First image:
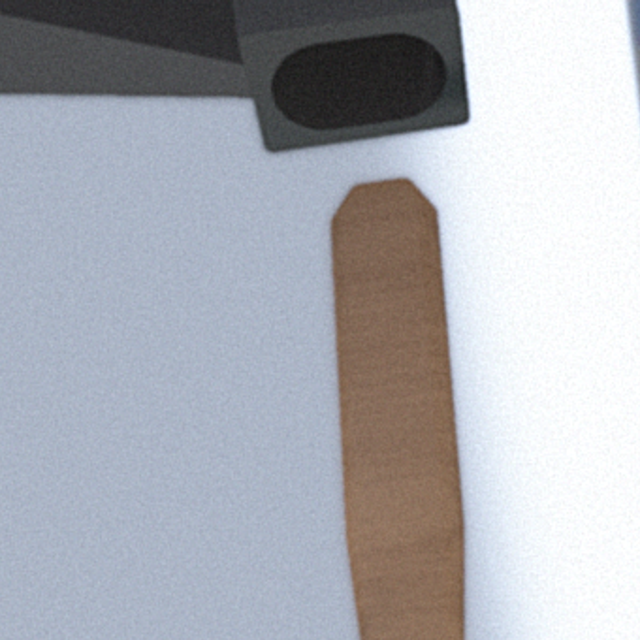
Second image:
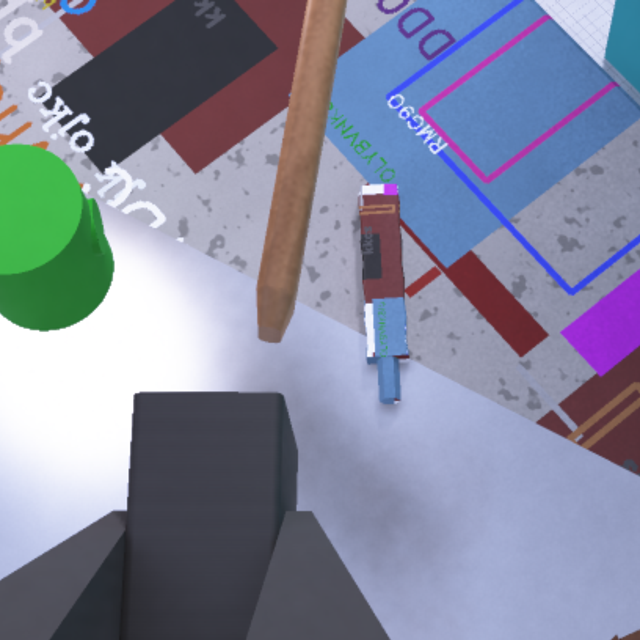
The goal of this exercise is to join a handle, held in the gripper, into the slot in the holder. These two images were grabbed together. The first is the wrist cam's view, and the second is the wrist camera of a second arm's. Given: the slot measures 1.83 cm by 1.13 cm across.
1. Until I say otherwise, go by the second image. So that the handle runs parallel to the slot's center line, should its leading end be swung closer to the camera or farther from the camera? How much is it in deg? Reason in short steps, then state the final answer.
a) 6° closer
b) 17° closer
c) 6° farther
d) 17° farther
Leading end at [269, 335]
30 mm back along its center line: [313, 86]
If it were straight, that would be at [276, 95]
The difference has a component of 14.6 px closer to the camera
At about 4.45 px/mm, that's 14.6 / 4.45 = 3.3 mm
Its tail end leans asin(3.3 / 30) = 6° that way, so its leading end points farther from the camera
Answer: a
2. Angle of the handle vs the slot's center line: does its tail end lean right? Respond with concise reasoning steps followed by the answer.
Leading end at [269, 335]
30 mm back along its center line: [313, 86]
If it were straight, that would be at [276, 95]
The difference has a component of 35.2 px right
At about 8.59 px/mm, that's 35.2 / 8.59 = 4.1 mm
Its tail end leans asin(4.1 / 30) = 8° that way, so its leading end points left
Answer: yes
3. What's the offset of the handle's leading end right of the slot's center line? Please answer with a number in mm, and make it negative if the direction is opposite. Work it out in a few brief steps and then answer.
Leading end at [269, 335], slot at [220, 424]
Gap along the axis ≈ 10.6 mm
Pushed straight in, it lands at [266, 425]
Its miss has a component of 45.9 px right
Scale that way ≈ 9.13 px/mm
Offset = 45.9 / 9.13 = 5.0 mm
Answer: 5.0
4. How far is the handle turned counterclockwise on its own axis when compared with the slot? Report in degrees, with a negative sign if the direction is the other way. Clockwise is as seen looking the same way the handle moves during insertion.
6
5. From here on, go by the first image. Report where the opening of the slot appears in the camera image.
[360, 82]
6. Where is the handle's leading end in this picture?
[382, 187]
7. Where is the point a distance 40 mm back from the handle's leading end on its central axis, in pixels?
[405, 528]
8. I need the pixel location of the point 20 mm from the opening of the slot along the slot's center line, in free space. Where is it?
[385, 214]
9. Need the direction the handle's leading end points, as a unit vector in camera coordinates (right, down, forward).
[-0.12, -0.89, 0.44]
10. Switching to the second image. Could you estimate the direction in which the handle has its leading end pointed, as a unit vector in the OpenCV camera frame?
[-0.15, 0.97, -0.17]
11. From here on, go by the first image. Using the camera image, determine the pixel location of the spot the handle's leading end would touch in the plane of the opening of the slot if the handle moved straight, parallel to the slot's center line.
[369, 119]
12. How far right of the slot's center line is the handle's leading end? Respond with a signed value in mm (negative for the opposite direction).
0.2
